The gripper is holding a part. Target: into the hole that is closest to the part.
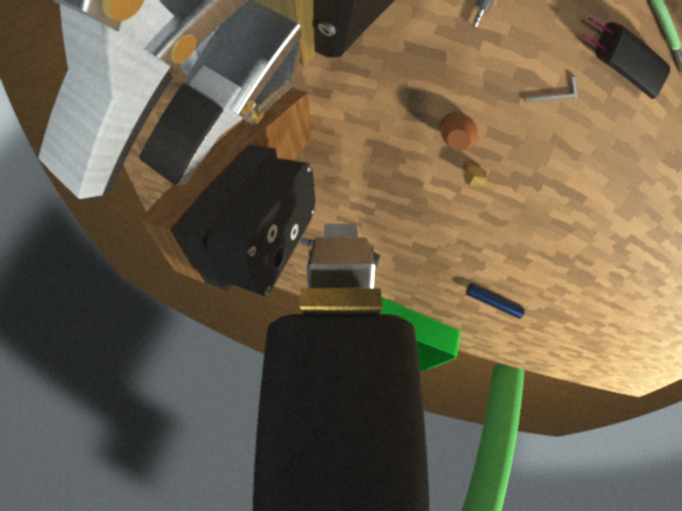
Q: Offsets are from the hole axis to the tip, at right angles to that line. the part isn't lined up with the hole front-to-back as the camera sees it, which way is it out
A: back, away from the camera
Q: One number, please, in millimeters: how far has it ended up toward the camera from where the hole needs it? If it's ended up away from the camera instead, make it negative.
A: -2.1 mm
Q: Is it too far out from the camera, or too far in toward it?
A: Too far out from the camera, 2.1 mm.
